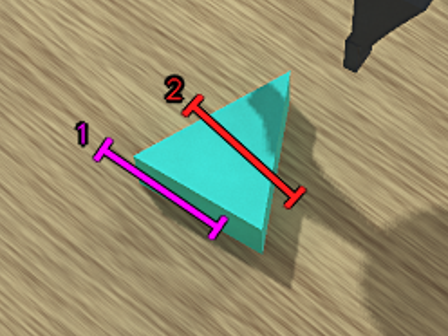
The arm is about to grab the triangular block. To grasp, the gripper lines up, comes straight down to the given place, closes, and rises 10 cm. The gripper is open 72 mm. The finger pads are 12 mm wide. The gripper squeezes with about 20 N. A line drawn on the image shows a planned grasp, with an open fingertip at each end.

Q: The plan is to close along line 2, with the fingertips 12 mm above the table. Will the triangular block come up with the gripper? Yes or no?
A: Yes
